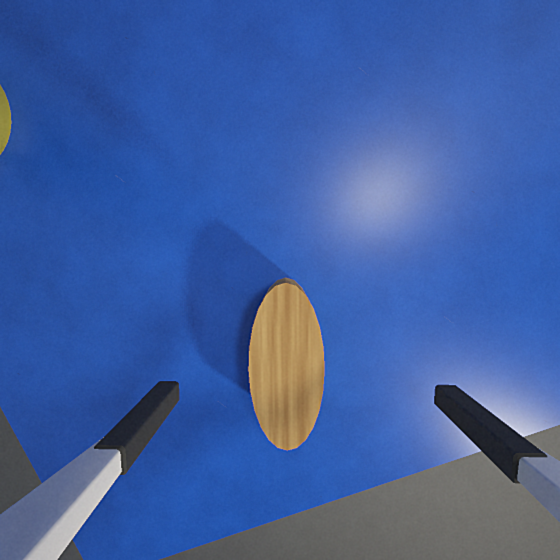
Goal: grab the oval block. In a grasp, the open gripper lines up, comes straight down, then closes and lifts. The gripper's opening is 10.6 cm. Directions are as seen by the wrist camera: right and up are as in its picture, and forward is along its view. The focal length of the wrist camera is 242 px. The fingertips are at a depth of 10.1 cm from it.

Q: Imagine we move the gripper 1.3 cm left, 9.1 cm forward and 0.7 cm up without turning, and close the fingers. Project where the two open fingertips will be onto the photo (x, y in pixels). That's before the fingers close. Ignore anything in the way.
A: (211, 330) and (344, 331)

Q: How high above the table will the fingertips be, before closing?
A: 1.9 cm

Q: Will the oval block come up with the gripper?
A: Yes.

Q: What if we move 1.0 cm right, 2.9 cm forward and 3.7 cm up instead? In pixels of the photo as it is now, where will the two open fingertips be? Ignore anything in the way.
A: (220, 297) and (417, 298)

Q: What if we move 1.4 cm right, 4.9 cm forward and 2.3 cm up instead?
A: (235, 317) and (406, 318)

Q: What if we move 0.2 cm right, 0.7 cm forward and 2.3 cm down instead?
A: (190, 435) and (428, 439)

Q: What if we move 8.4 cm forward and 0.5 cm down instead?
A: (224, 347) and (363, 349)

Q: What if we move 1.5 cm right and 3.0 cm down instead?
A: (215, 461) and (469, 466)

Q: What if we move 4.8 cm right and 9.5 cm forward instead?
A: (286, 337) and (418, 338)

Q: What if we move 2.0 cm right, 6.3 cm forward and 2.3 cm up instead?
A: (247, 314) and (404, 315)
